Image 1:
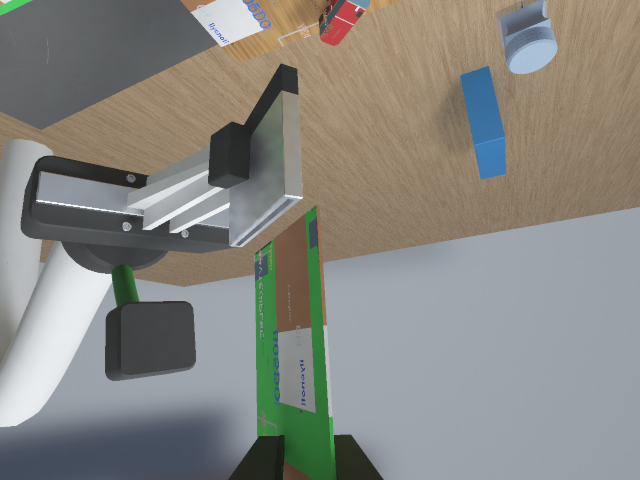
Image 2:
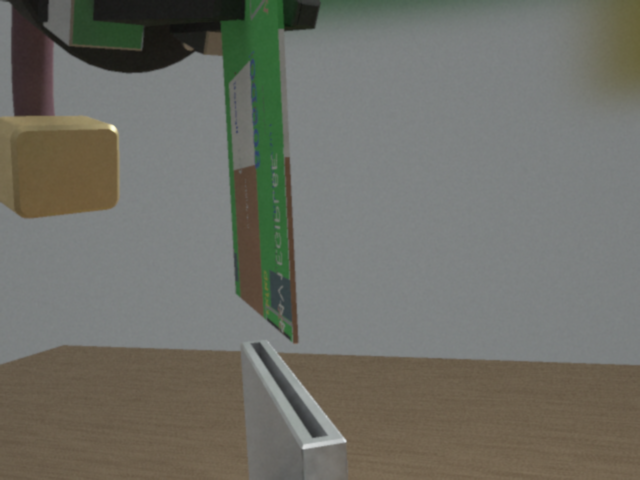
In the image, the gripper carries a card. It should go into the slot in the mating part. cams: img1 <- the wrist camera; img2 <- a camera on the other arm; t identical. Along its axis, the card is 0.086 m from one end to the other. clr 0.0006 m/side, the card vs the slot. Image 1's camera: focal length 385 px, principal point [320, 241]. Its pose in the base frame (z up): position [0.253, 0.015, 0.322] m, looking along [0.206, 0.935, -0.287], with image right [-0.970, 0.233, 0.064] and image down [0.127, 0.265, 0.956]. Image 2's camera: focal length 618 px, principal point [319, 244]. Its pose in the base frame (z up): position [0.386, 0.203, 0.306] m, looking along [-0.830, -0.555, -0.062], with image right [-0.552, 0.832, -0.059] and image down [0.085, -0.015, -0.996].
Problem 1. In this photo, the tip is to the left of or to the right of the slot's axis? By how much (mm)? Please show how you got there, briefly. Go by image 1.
Tip at [280, 233], slot at [259, 226]
Gap along the axis ≈ 7.9 mm
Pushed straight in, it lands at [280, 209]
Its miss has a component of 20.8 px right
Scale that way ≈ 3.0 px/mm
Offset = 20.8 / 3.0 = 6.9 mm
So: right, 6.9 mm

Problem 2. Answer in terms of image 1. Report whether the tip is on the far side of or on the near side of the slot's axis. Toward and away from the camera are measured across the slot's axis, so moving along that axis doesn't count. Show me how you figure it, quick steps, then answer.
Image 1: tip at [280, 233], slot at [259, 226]
Image 2: tip at [260, 314], slot at [279, 378]
Let g be the gap along the axis, d the offset away from image 1's camera, and s the offset to the right in image 1
s ≈ 6.9 mm
In image 1 it looks 2.2 mm out along the axis: 0.95 g + 0.31 d - 0.01 s = 2.2
In image 2 it looks 12.9 mm out along the axis: 0.96 g - 0.25 d + 0.15 s = 12.9
Solving: g = 7.9 mm, d = -17.0 mm
So: near side

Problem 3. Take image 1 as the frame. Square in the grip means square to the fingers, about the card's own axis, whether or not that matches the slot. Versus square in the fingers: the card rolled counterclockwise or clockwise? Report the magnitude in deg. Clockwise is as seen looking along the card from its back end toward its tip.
clockwise, 24°

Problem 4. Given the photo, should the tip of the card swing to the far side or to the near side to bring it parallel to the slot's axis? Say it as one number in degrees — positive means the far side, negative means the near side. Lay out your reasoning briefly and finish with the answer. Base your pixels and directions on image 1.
If it were straight, the card would be seen about 73° from end-on
It's seen about 74° from end-on
Its back end leans 74 - 73 = 1° to the far side, so its tip points to the near side
So: 1

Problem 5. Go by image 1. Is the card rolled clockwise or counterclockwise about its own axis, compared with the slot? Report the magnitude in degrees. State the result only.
counterclockwise, 3°
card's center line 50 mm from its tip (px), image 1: [286, 406]
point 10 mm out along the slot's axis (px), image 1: [259, 253]
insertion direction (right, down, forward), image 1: [-0.05, -0.96, 0.27]
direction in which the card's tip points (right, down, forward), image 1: [-0.06, -0.96, 0.26]
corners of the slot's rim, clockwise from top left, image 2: [250, 343], [260, 342], [328, 435], [311, 437]
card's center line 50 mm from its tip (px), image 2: [247, 61]
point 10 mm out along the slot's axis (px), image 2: [276, 321]
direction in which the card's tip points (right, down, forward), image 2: [0.04, 1.00, 0.09]
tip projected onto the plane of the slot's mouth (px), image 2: [263, 352]
